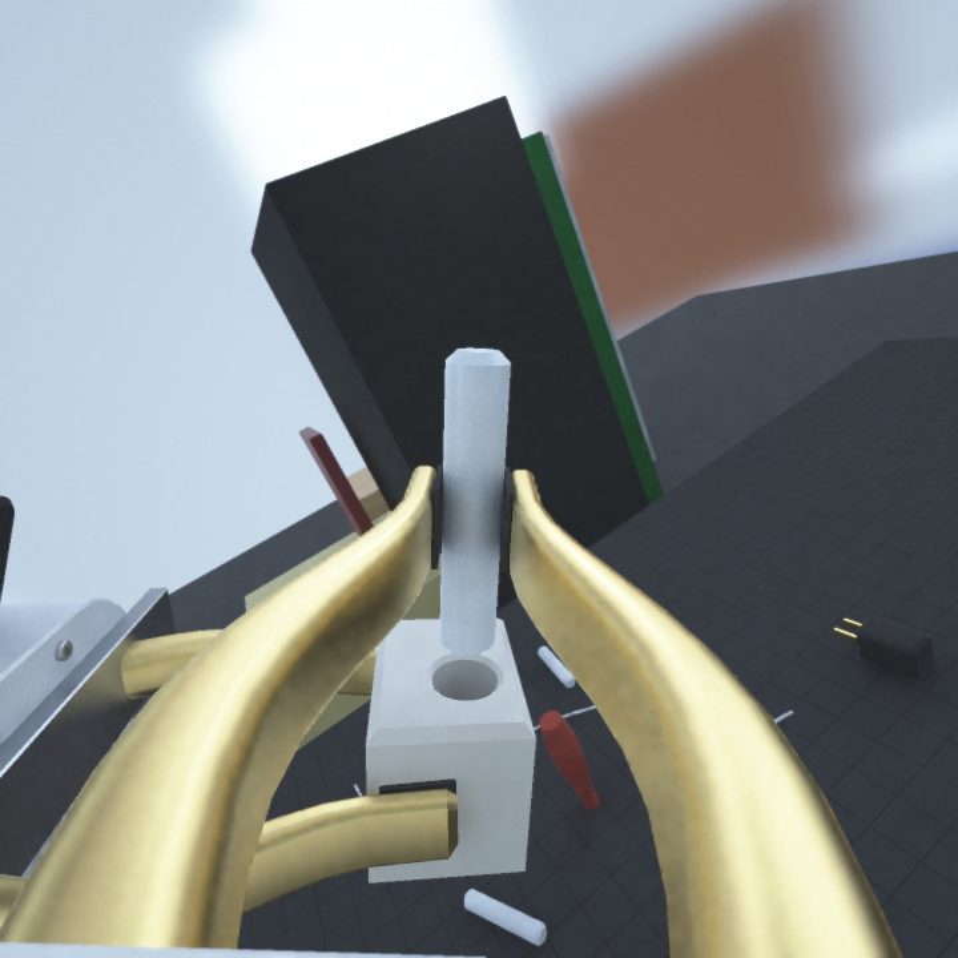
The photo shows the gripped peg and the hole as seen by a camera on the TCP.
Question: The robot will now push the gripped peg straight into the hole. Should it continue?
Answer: Not yet. Move the gripped peg 6 mm away from the camera. Then push it straight in.
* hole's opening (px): (465, 675)
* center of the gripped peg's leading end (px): (466, 645)
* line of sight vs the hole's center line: 53.9°
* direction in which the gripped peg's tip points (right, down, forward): [-0.04, 0.95, 0.32]
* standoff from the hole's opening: 11 mm
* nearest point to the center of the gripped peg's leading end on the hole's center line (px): (466, 631)
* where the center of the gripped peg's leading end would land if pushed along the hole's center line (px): (465, 691)
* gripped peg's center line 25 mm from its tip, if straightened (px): (471, 536)
